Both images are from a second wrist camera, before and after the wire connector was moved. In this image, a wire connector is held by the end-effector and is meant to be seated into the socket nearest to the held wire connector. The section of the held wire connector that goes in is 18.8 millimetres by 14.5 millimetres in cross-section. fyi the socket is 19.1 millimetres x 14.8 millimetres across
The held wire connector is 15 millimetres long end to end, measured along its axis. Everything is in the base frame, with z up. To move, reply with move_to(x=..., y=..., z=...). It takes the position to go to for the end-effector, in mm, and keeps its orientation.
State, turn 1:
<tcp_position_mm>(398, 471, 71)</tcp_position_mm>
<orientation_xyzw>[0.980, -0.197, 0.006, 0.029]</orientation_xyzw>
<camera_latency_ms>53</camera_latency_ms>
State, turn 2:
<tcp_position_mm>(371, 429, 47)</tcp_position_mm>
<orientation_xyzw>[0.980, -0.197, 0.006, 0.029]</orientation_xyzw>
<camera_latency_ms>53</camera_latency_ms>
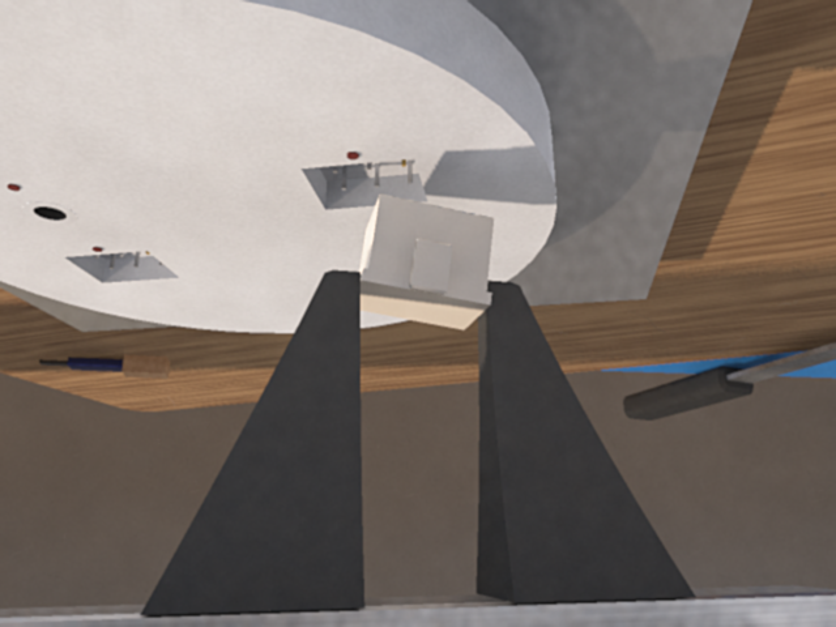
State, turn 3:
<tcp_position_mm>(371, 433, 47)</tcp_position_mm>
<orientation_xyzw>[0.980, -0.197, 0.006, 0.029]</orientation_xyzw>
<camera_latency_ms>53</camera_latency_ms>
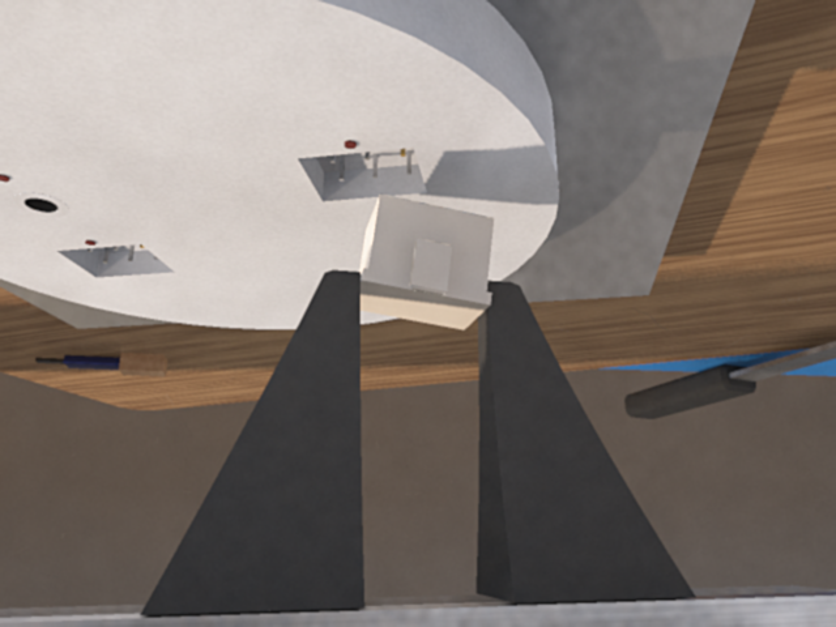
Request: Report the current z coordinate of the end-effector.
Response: 47
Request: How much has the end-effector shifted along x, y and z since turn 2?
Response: (0, 4, 0)
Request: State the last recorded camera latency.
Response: 53 ms
